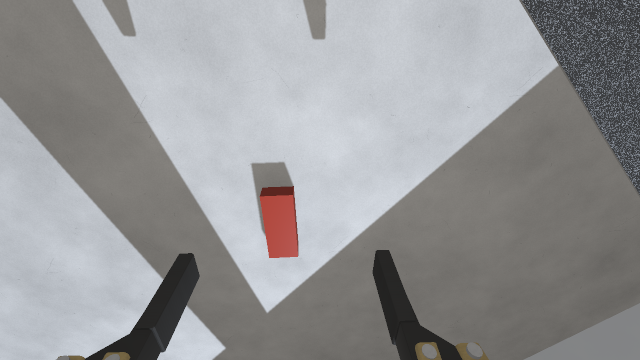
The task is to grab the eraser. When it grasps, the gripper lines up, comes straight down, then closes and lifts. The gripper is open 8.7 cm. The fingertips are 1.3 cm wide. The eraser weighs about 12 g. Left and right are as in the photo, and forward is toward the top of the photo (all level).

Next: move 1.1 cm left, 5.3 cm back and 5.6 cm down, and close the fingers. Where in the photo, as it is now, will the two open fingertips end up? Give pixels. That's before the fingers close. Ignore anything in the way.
[225, 261] and [337, 259]

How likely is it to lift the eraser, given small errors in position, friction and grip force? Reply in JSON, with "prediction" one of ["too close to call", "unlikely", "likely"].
{"prediction": "too close to call"}

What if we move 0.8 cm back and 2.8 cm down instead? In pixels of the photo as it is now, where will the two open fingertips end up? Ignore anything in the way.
[217, 240] and [362, 238]

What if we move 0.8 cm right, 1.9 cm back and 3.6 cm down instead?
[238, 243] and [371, 241]

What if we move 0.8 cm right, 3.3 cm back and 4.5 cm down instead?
[243, 250] and [366, 248]

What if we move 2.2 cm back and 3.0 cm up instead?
[182, 355] and [384, 349]

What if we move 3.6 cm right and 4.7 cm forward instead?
[260, 178] and [468, 177]

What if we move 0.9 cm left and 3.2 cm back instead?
[193, 308] and [351, 304]

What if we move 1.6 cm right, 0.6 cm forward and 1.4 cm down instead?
[235, 235] and [398, 233]
